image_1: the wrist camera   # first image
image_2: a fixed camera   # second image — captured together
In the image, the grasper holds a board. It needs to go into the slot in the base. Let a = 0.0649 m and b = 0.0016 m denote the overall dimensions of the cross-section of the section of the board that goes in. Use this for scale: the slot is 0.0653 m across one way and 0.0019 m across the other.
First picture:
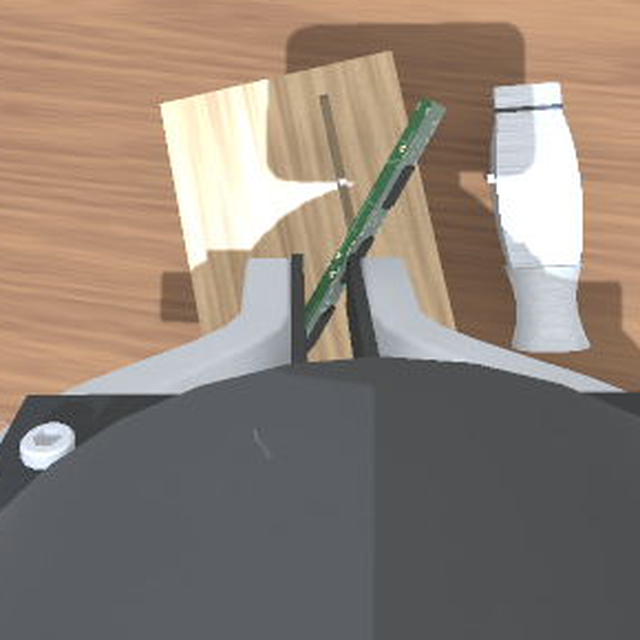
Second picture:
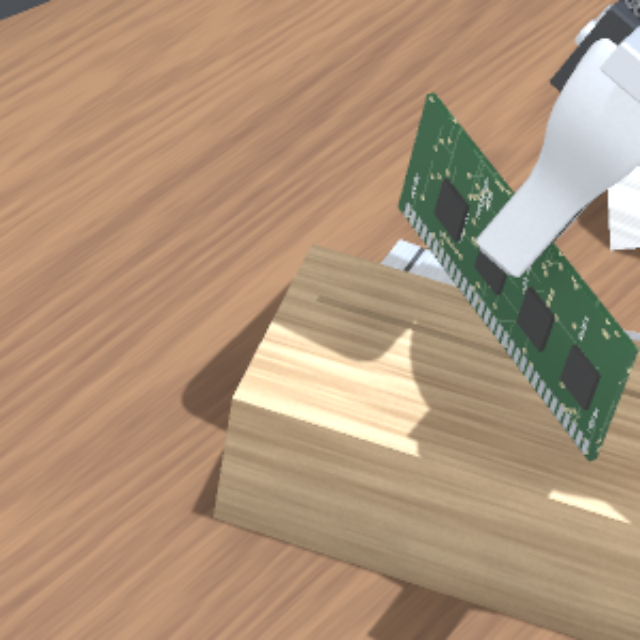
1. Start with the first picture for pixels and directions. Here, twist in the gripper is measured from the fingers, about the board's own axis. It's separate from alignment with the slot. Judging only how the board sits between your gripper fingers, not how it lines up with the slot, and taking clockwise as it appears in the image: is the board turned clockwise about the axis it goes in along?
Yes
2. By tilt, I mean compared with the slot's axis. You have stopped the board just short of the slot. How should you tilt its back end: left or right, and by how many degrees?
Right, 7°
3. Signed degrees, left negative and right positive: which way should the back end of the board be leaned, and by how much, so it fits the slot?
+7°
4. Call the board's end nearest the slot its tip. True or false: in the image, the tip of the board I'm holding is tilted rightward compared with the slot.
True
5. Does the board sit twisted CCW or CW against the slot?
It sits twisted 42° CW.
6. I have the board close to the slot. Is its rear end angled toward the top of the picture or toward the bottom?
Bottom
